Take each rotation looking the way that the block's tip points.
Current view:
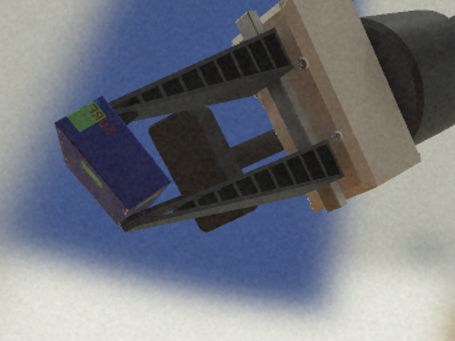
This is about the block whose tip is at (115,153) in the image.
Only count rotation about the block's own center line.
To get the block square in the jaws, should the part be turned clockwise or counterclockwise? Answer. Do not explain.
Counterclockwise

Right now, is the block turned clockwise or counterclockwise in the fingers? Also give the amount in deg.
Clockwise, 11°
